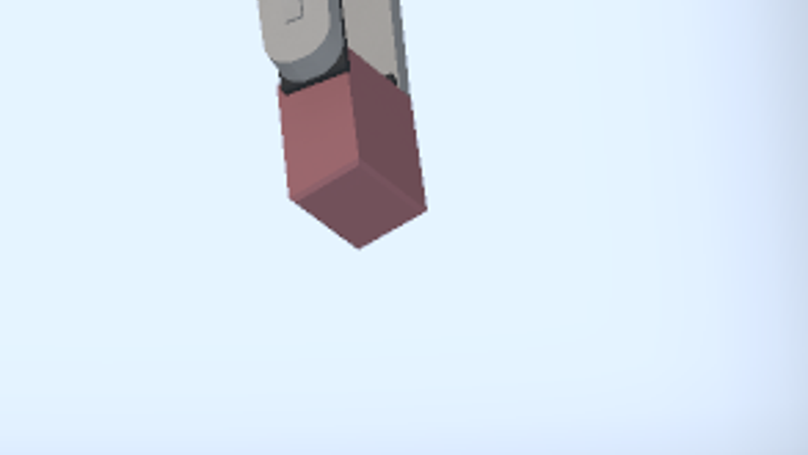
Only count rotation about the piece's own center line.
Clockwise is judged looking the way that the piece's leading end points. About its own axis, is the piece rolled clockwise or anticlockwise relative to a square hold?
clockwise
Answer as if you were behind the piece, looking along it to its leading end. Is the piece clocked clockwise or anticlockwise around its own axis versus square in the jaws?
clockwise
